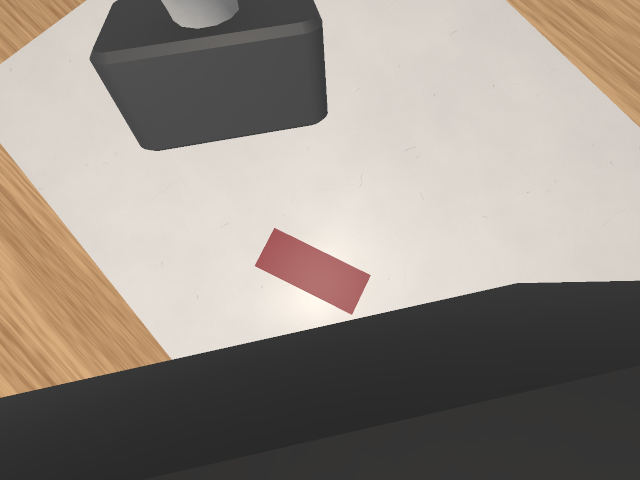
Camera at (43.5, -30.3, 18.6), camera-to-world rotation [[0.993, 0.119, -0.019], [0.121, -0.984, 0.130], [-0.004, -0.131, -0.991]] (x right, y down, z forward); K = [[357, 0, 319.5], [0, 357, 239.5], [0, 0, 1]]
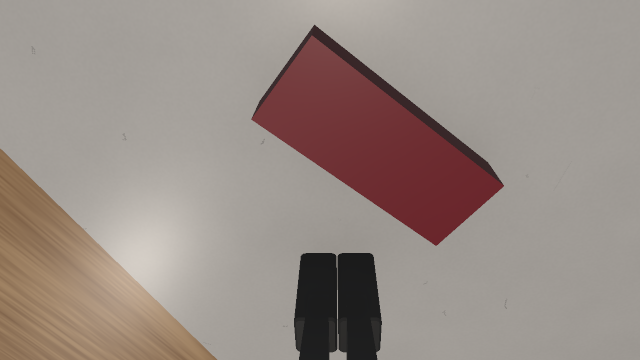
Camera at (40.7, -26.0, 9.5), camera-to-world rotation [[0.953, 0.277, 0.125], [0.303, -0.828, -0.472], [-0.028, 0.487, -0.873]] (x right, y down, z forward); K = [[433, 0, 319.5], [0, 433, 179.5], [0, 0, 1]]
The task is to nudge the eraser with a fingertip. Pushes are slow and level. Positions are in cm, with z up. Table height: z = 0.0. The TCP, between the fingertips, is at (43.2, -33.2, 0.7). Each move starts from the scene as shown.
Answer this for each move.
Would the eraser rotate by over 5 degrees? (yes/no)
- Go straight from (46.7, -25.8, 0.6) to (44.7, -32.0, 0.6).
yes
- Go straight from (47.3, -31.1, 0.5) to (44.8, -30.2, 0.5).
no
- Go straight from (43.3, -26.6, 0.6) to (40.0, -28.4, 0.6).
yes
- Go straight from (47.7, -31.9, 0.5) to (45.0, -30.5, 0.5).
no
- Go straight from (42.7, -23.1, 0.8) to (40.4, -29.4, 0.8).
yes
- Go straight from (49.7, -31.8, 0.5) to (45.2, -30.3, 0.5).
no
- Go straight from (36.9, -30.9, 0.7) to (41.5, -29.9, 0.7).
yes
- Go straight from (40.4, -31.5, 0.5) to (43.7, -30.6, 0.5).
yes
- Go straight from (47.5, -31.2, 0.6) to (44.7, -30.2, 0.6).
no
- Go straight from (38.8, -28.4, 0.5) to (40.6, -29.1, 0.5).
no
